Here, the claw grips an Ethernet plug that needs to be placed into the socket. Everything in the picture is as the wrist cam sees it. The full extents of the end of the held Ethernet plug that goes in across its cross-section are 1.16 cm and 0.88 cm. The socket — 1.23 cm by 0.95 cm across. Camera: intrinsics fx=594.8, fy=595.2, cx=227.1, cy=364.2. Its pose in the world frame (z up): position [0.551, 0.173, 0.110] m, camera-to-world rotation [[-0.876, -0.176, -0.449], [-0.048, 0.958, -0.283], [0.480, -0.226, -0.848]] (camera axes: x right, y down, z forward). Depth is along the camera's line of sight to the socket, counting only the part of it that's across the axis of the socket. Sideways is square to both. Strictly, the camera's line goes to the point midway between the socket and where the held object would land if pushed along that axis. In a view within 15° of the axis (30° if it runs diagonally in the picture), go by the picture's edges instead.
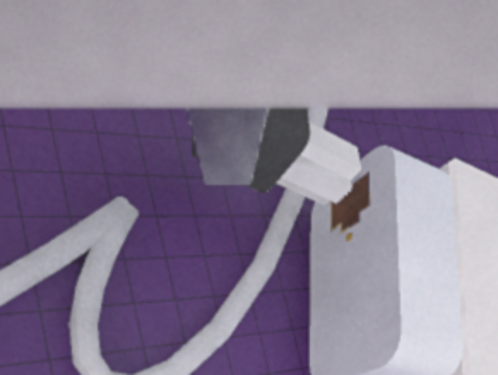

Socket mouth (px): (349, 202)
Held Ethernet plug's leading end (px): (341, 177)
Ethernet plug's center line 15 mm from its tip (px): (284, 149)
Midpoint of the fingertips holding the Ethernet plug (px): (227, 134)
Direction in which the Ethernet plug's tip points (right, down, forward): [0.86, 0.24, 0.45]
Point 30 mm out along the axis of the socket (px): (233, 158)
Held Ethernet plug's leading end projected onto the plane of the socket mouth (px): (365, 186)
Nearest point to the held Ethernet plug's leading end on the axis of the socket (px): (326, 194)
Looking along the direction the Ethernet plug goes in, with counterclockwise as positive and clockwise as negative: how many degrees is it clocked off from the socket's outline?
14°
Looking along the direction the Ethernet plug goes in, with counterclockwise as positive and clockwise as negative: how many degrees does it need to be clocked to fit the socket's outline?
-14°
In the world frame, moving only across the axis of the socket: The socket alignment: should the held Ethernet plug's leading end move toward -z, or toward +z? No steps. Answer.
-z
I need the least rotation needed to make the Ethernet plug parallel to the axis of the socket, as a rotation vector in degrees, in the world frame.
[0, 1, 4]
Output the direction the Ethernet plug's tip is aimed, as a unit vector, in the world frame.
[-1.00, 0.06, -0.02]
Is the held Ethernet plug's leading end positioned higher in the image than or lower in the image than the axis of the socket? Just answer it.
Higher
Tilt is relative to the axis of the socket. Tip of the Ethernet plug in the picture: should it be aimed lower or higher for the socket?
higher
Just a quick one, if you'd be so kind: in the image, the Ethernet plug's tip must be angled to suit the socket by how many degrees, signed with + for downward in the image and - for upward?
-4°
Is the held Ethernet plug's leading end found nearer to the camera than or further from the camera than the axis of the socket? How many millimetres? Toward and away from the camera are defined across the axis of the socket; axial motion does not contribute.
3.3 mm nearer
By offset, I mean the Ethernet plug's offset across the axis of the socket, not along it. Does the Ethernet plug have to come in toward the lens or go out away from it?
out
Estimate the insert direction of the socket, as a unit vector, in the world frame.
[-1.00, 0.00, 0.00]
